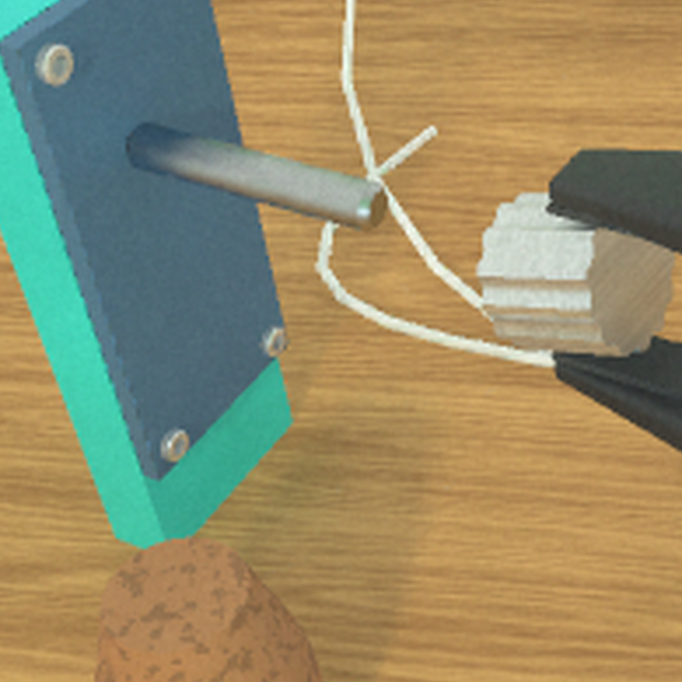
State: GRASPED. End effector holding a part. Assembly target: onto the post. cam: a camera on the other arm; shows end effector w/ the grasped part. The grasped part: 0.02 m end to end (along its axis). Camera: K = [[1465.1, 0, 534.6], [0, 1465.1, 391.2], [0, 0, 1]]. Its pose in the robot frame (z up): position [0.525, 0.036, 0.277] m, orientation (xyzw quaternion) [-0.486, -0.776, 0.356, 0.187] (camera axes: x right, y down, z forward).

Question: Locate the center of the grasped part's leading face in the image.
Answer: [525, 271]
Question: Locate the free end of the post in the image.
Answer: [378, 208]
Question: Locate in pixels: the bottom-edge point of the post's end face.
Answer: [373, 226]
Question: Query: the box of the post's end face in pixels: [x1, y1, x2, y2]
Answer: [368, 190, 388, 226]
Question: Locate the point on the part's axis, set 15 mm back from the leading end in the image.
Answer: [606, 274]
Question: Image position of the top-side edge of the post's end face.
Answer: [382, 191]
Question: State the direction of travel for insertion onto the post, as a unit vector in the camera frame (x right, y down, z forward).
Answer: [-0.89, -0.27, 0.37]
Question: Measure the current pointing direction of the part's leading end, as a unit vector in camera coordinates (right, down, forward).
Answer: [-0.80, -0.08, 0.59]
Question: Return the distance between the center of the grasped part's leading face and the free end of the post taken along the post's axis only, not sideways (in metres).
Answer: 0.0276 m
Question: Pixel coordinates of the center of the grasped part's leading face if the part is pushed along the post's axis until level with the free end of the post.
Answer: [375, 230]
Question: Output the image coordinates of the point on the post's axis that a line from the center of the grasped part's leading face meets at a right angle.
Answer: [529, 249]
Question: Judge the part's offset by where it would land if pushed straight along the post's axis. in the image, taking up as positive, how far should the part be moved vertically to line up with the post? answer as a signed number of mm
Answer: +3.4 mm
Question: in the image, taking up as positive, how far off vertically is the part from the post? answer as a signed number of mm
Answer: -3.4 mm
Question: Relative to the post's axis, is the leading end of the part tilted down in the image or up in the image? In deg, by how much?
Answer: down, 11°
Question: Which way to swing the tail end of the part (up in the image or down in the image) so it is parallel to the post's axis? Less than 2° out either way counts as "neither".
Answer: down
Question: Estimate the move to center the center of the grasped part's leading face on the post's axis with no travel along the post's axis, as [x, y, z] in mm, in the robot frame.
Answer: [-1.6, 0.0, 3.1]
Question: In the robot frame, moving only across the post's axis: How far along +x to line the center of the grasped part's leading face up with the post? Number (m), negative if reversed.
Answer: -0.0016
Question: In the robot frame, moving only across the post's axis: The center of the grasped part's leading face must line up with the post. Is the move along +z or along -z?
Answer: +z
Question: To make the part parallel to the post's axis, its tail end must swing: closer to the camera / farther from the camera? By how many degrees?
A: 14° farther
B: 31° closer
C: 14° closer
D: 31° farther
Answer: A
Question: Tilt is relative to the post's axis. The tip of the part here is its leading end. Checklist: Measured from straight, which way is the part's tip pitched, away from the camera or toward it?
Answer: The tip is pitched 14° away from the camera.
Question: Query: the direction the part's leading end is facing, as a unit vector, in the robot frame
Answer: [-0.06, -0.95, -0.30]
